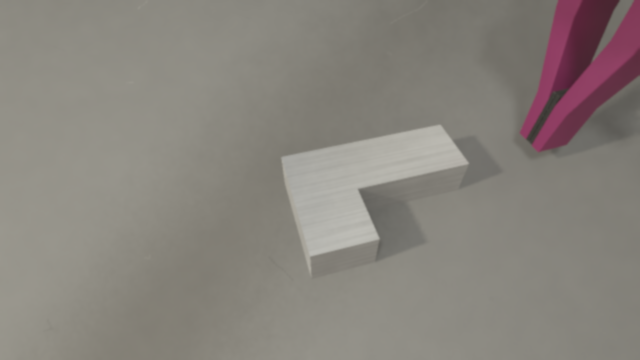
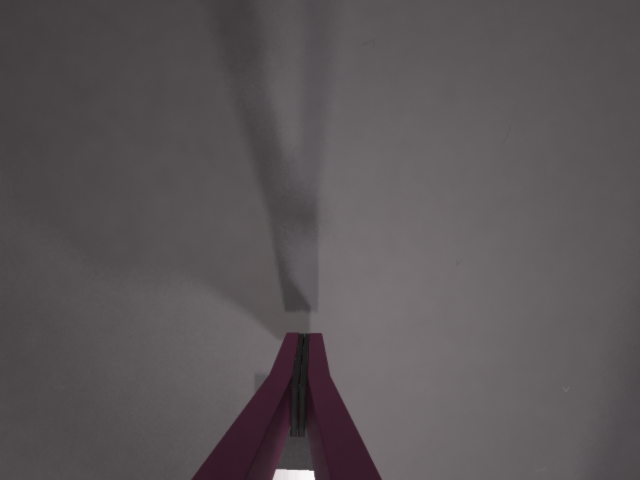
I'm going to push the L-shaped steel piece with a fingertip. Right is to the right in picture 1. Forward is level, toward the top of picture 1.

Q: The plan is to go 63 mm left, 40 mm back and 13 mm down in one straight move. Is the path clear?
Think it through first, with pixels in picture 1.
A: Path of the gripper's tip: [542, 138] to [422, 223]
Height above the table: 12 mm to 0 mm
After 42 mm, a finger hits the L-shaped steel piece at [462, 155].
Answer: No.
